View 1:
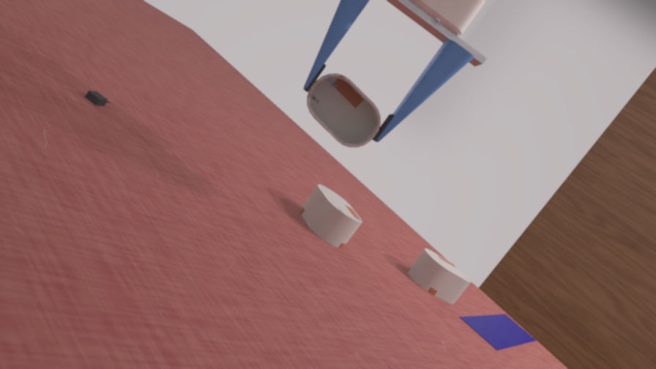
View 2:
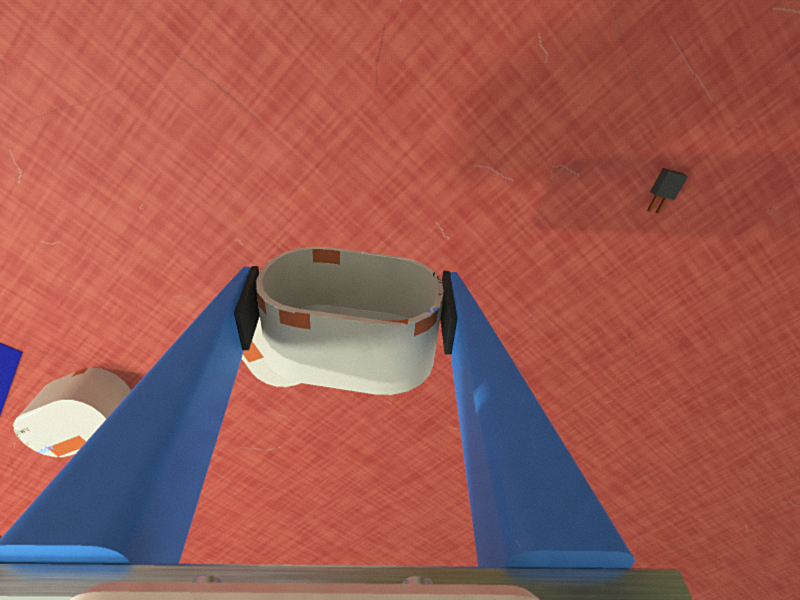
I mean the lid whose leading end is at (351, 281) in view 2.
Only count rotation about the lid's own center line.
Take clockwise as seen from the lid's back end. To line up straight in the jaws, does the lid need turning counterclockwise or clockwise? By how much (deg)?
Clockwise, 8.9°
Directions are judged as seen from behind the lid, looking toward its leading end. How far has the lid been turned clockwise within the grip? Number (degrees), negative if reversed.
-8.9
